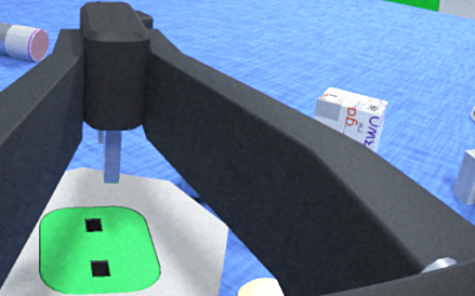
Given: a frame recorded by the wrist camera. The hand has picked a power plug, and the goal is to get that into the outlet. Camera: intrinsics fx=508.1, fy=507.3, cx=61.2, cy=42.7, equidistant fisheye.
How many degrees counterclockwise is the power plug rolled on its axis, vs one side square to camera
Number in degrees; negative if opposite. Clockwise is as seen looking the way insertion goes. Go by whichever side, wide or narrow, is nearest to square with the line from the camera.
+6
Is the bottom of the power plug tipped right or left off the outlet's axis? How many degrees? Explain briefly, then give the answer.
Bottom at (107, 158)
30 mm back along its center line: (110, 58)
If it were straight, that would be at (110, 57)
The difference has a component of 0.2 px right
At about 3.79 px/mm, that's 0.2 / 3.79 = 0.1 mm
Its top leans asin(0.1 / 30) = 0° that way
Answer: 0°
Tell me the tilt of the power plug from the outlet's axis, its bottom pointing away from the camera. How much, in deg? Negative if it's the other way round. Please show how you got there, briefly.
If it were straight, the power plug would be seen about 62° from end-on
It's seen about 60° from end-on
Its top leans 62 - 60 = 2° towards the camera, so its bottom points away from the camera
Answer: +2
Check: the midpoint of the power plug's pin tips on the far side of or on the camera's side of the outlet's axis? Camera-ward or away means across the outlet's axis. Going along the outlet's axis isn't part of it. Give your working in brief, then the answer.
Bottom at (107, 158), outlet at (96, 245)
Gap along the axis ≈ 29.5 mm
Pushed straight in, it lands at (103, 239)
Its miss has a component of 6.1 px away from the camera
Scale that way ≈ 1.94 px/mm
Offset = 6.1 / 1.94 = 3.1 mm
Answer: far side
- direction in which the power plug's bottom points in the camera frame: [0.00, 0.96, 0.29]
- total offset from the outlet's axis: 3.7 mm
